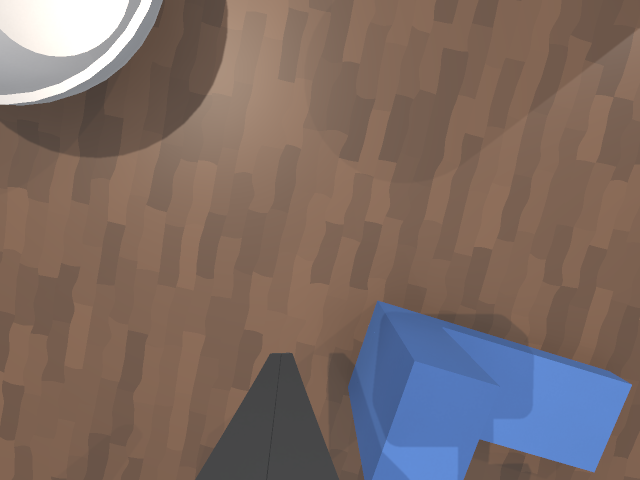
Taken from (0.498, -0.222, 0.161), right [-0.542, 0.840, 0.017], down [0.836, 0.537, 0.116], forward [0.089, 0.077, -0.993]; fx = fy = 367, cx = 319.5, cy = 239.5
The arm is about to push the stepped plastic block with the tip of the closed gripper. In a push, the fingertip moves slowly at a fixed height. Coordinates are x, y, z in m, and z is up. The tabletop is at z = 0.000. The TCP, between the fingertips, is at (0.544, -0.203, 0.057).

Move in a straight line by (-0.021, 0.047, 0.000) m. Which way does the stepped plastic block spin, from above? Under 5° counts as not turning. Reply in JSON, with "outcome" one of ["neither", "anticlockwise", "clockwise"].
{"outcome": "clockwise"}
